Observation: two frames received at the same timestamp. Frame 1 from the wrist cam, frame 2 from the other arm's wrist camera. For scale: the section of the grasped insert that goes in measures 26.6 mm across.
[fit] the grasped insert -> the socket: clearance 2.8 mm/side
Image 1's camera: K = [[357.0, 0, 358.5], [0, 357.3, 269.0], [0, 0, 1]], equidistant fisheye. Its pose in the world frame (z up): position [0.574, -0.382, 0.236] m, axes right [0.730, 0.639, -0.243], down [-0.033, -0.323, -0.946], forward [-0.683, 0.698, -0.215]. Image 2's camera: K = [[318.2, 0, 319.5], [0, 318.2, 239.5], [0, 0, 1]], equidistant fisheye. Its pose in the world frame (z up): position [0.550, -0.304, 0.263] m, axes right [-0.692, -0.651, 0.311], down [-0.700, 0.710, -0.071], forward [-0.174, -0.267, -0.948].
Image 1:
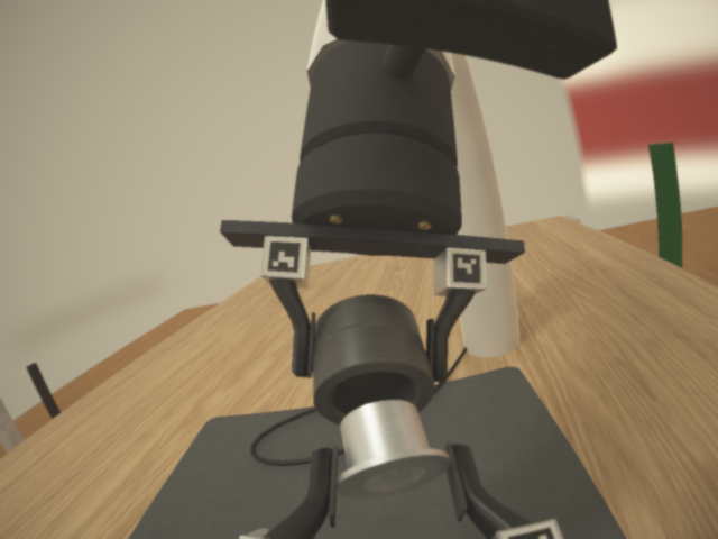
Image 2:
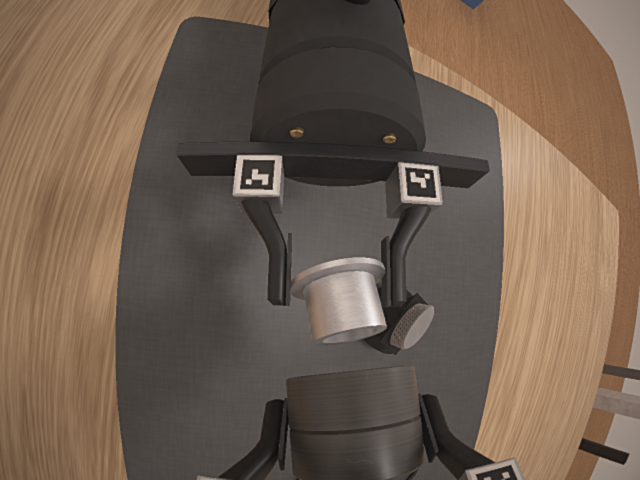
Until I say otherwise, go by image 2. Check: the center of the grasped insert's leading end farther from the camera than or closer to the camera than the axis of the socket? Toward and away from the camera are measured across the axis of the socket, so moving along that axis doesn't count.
closer
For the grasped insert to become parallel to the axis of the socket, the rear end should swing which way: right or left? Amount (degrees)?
6 deg right
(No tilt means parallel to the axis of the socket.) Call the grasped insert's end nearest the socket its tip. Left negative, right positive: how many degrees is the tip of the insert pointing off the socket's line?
6°
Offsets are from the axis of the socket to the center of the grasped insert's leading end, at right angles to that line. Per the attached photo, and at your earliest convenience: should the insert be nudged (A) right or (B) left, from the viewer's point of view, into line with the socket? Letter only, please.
B
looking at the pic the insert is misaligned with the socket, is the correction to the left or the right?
to the left
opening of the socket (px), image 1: (374, 399)
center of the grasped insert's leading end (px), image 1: (379, 421)
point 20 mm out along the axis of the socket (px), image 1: (380, 447)
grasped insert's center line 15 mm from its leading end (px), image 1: (389, 460)
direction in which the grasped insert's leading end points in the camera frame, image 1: [-0.18, -0.59, 0.79]
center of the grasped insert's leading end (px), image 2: (349, 336)
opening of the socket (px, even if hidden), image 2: (350, 374)
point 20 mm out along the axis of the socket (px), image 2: (344, 322)
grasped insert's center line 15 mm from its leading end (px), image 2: (341, 296)
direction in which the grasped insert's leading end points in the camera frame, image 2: [0.18, 0.87, -0.46]
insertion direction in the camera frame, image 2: [0.08, 0.88, -0.46]
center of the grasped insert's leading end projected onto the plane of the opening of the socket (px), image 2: (353, 373)
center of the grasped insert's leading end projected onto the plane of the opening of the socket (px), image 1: (375, 390)
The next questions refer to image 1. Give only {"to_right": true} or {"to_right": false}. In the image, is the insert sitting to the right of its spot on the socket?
{"to_right": true}
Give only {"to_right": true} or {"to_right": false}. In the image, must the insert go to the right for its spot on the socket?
{"to_right": false}
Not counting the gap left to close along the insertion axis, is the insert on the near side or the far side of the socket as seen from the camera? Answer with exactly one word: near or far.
near
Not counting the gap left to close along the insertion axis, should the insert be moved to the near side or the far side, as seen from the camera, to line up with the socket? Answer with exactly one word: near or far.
far
